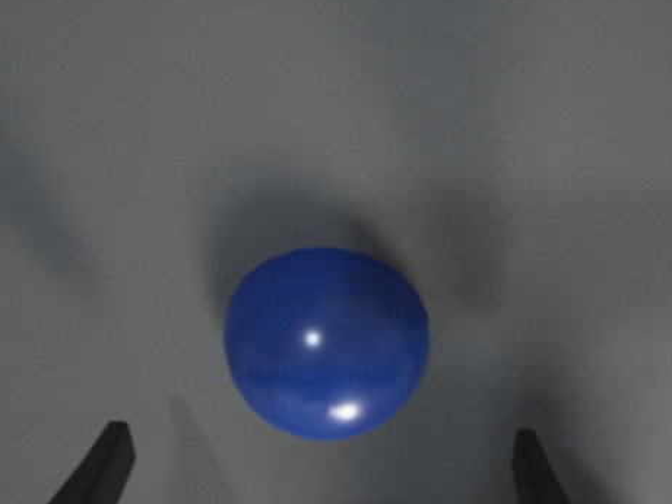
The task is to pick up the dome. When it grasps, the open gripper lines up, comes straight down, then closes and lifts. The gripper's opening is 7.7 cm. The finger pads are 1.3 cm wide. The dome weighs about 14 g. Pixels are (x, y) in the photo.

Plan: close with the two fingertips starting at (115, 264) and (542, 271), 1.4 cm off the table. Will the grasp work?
No
